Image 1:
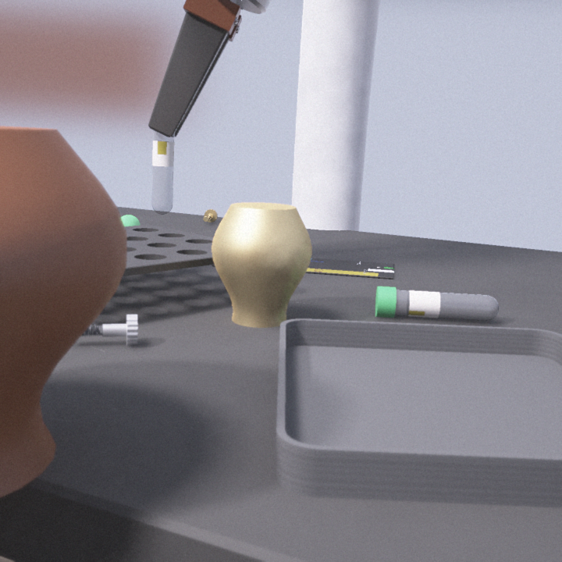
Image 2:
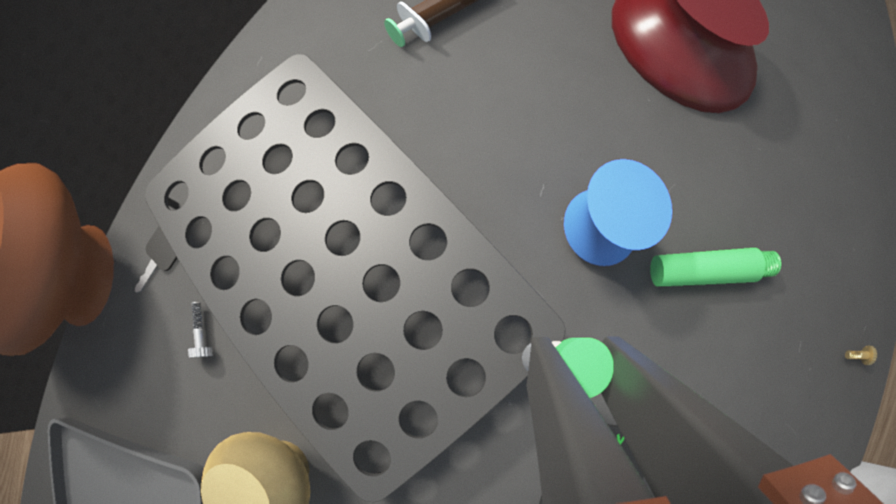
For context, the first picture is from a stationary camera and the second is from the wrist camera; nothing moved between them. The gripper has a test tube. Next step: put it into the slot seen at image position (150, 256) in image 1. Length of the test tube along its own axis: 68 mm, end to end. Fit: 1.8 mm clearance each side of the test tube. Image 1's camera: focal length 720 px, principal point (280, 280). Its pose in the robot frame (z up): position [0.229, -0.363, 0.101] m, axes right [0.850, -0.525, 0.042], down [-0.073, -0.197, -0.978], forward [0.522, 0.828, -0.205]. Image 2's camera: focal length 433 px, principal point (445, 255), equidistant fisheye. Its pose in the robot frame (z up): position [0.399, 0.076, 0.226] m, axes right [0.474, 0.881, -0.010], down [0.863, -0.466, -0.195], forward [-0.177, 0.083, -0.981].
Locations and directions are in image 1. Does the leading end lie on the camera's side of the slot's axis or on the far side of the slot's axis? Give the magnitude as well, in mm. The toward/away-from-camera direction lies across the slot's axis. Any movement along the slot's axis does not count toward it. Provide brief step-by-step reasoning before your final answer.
Image 1: leading end at (162, 214), slot at (150, 256)
Image 2: leading end at (535, 357), slot at (290, 363)
Let g be the gap along the axis, d the offset away from image 1's camera, and s the offset to the right in image 1
s ≈ 6.9 mm
In image 1 it looks 29.8 mm out along the axis: 0.98 g + 0.18 d = 29.8
In image 2 it looks -99.7 mm out along the axis: 0.36 g - 0.93 d + 0.06 s = -99.7
Solving: g = 9.9 mm, d = 111.5 mm
Answer: Far side, 111.5 mm

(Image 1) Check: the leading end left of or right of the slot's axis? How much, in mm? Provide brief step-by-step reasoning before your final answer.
Leading end at (162, 214), slot at (150, 256)
Gap along the axis ≈ 10.2 mm
Pushed straight in, it lands at (161, 228)
Its miss has a component of 11.2 px right
Scale that way ≈ 1.63 px/mm
Offset = 11.2 / 1.63 = 6.9 mm
Answer: Right, 6.9 mm

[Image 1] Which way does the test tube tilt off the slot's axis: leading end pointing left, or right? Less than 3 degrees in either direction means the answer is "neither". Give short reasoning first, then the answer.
Leading end at (162, 214)
50 mm back along its center line: (163, 141)
If it were straight, that would be at (162, 141)
The difference has a component of 1.0 px right
At about 1.49 px/mm, that's 1.0 / 1.49 = 0.7 mm
Its rear end leans asin(0.7 / 50) = 1° that way, so its leading end points left
Answer: neither
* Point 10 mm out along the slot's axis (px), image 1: (150, 238)
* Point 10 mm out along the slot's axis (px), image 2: (283, 364)
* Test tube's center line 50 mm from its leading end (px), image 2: (567, 364)
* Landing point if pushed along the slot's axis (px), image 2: (531, 356)

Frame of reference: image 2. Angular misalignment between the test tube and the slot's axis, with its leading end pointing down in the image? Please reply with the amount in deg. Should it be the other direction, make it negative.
-1

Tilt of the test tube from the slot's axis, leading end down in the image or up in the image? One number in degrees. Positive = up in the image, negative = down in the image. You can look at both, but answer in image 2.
1
